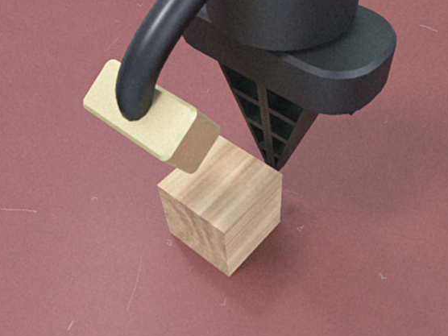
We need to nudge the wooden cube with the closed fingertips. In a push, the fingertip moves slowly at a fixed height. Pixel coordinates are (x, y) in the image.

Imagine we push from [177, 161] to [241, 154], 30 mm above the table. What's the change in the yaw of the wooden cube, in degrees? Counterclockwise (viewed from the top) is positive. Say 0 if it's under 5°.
-30
